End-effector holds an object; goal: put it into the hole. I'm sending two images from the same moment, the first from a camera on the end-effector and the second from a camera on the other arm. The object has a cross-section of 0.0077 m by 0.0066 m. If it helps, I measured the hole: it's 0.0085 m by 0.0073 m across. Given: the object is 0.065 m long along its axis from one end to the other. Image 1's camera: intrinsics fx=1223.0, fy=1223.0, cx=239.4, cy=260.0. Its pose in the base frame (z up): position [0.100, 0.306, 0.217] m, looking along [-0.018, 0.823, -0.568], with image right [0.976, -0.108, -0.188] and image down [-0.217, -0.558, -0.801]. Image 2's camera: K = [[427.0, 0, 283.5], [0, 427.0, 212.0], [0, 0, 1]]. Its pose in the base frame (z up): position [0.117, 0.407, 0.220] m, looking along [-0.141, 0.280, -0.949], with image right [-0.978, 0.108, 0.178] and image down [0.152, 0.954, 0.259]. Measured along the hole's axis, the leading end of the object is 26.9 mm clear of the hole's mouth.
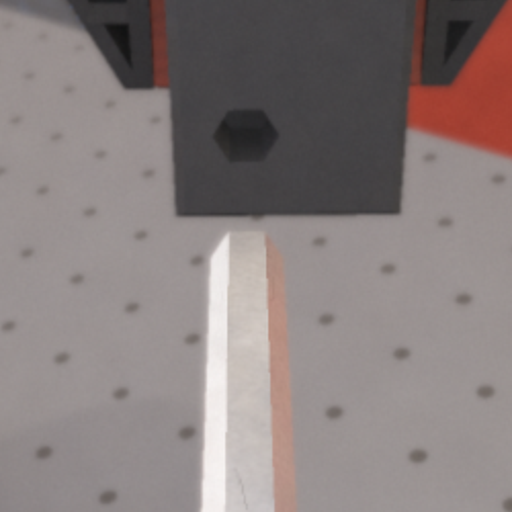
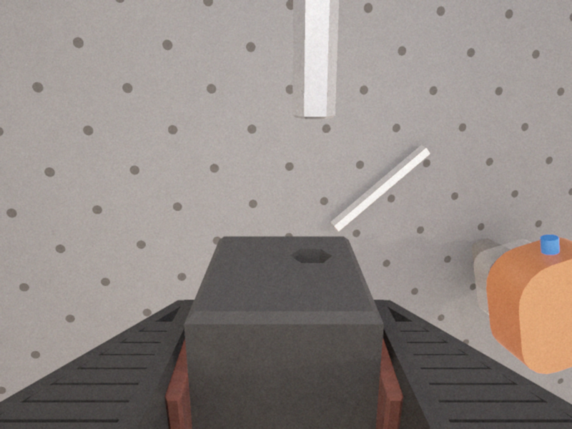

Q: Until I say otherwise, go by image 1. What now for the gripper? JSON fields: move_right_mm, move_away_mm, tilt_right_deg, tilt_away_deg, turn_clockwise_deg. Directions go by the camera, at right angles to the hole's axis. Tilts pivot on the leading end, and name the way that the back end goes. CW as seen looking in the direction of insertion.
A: {"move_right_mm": 0.0, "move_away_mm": 0.0, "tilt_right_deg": 0, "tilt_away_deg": 0, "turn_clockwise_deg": 0}
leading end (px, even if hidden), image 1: [247, 255]
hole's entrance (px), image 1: [246, 136]
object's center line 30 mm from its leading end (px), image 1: [248, 448]
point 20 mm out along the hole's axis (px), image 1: [246, 221]
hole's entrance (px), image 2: [311, 255]
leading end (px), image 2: [313, 117]
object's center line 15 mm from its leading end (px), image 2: [315, 28]
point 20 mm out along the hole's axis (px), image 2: [313, 155]
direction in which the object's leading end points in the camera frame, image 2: [0.00, 0.96, 0.29]
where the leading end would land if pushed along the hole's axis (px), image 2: [311, 255]
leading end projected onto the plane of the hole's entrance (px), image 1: [246, 136]
